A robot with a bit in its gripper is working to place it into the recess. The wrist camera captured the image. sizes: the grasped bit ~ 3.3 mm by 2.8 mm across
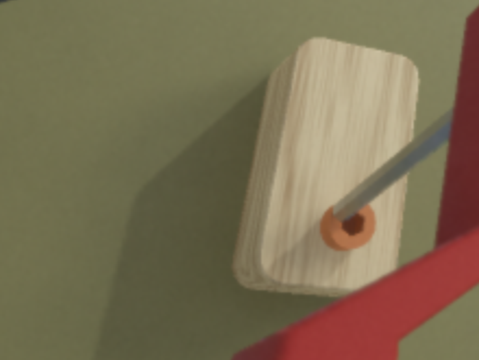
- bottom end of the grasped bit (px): (341, 212)
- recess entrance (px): (353, 223)
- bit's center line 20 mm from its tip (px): (396, 168)
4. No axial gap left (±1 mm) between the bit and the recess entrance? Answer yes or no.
yes
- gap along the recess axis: 0.4 mm
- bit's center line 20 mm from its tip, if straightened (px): (387, 196)
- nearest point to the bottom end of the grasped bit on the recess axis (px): (354, 223)
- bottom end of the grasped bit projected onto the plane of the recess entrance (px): (340, 212)
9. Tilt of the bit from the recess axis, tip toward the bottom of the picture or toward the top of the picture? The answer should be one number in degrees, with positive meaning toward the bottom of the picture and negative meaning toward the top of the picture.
9
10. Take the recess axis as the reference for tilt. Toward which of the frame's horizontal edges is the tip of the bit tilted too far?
Toward the bottom edge
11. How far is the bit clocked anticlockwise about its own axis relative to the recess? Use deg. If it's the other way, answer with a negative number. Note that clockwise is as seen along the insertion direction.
-1
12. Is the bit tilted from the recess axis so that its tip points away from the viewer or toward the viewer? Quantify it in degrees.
7° toward
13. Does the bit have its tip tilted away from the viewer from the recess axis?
no
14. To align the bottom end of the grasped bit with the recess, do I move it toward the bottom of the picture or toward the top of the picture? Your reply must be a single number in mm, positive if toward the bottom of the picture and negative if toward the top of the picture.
2.2
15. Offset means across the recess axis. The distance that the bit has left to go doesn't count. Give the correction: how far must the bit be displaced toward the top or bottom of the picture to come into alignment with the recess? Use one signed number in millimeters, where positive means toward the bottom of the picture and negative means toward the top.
+2.2 mm
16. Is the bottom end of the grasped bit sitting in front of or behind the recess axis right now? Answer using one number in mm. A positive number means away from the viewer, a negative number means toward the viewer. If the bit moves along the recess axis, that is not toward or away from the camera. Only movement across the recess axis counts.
-1.5
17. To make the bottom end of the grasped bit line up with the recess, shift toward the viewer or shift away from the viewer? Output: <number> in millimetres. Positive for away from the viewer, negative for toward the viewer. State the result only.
1.5
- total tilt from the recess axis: 12°
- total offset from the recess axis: 2.7 mm
